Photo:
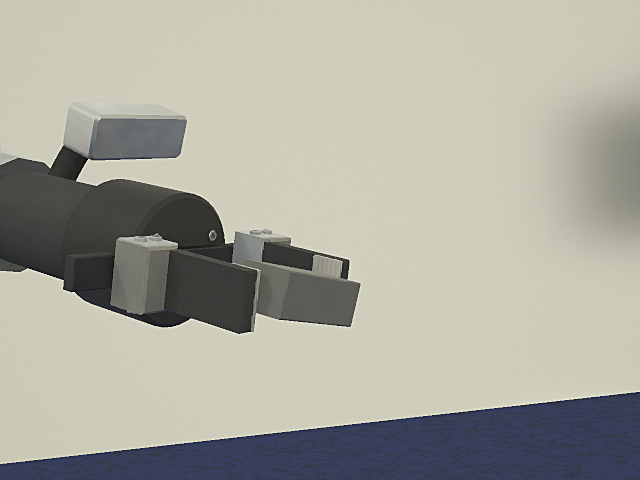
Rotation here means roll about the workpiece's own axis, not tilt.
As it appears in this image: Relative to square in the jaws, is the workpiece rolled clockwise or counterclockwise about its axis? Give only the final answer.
Clockwise

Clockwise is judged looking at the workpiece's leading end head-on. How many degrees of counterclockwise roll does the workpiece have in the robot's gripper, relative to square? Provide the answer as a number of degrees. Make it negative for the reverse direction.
-10

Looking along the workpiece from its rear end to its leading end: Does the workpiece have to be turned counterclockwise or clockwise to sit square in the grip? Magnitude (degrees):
Clockwise, 10°
